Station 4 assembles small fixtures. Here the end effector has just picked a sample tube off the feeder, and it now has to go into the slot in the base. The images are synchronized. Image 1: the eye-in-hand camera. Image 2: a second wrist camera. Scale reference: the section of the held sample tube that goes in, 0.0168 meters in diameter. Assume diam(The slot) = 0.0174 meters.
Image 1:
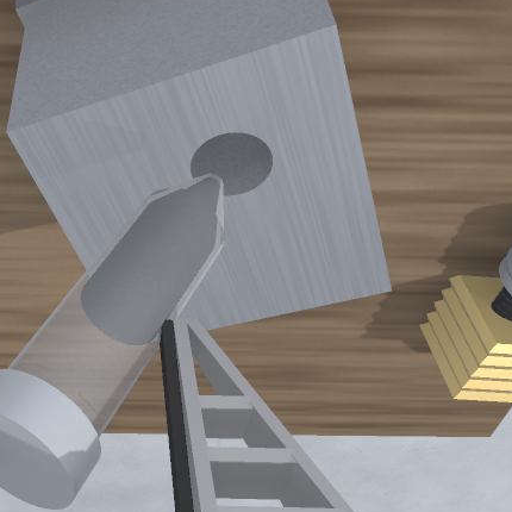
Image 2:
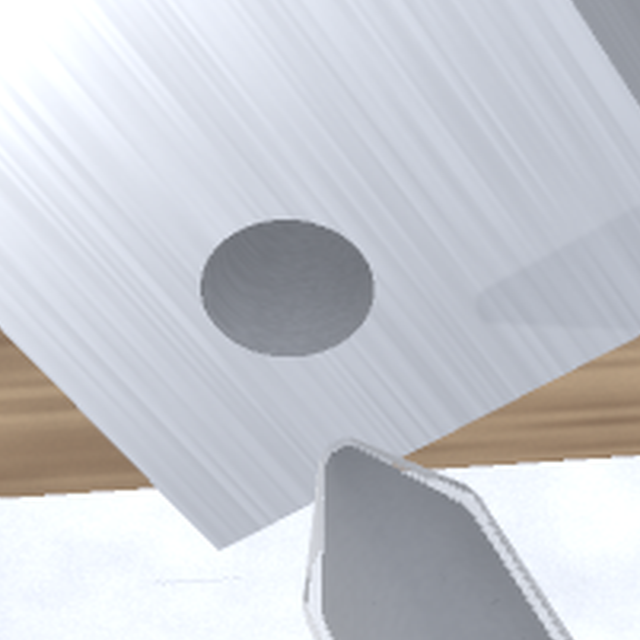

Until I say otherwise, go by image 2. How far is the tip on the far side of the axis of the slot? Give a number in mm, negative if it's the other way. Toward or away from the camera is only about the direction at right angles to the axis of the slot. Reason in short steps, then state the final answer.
Image 2: tip at (340, 457), slot at (288, 289)
Image 1: tip at (212, 182), slot at (231, 165)
Let g be the gap along the axis, d the offset away from image 2's camera, and s the offset to the right in image 2
s ≈ 8.8 mm
In image 2 it looks 13.9 mm out along the axis: 0.62 g + 0.78 d - 0.04 s = 13.9
In image 1 it looks 2.7 mm out along the axis: 0.64 g - 0.62 d - 0.45 s = 2.7
Solving: g = 15.9 mm, d = 5.6 mm
So: +5.6

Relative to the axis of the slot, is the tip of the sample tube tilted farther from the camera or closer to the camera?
farther

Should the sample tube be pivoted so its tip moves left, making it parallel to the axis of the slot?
no
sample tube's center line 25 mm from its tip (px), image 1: (156, 260)
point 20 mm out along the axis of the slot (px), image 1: (240, 229)
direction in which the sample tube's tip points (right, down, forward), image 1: [0.52, -0.59, 0.61]
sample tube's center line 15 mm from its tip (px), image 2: (399, 563)
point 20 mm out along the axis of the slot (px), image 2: (246, 431)
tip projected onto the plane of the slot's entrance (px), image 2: (363, 344)
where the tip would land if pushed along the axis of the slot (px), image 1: (206, 133)
